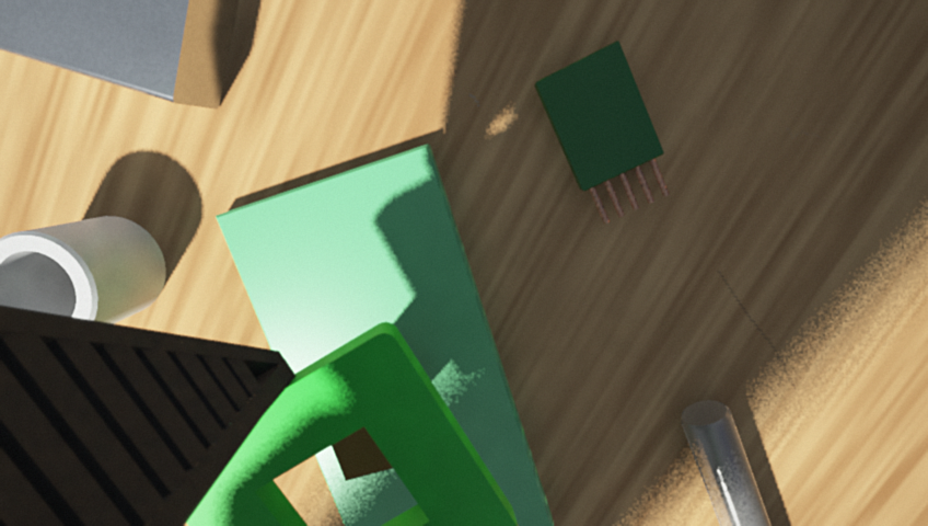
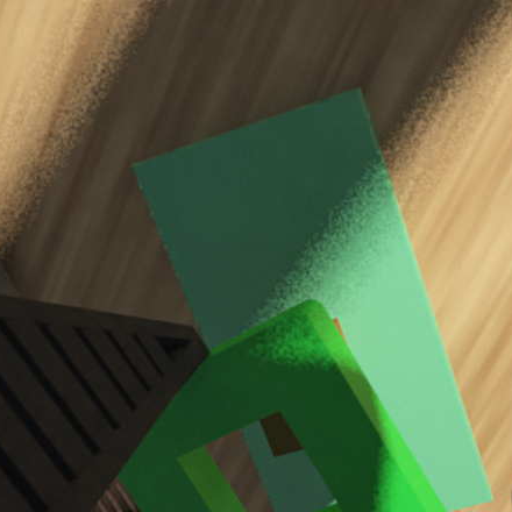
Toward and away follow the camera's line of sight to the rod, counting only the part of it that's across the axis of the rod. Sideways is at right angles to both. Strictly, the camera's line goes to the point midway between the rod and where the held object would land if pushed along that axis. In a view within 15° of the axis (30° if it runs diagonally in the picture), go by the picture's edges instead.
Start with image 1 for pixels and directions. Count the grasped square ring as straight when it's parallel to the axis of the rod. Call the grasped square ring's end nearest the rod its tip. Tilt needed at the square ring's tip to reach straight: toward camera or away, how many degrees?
Toward, 5°

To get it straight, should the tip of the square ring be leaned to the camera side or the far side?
Lean it 5° to the camera side.

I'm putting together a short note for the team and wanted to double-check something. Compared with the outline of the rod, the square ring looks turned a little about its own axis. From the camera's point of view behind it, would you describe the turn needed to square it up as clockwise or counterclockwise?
Clockwise

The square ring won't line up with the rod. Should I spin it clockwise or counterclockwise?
Spin it 12° clockwise.

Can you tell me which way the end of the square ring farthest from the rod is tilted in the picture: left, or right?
Right
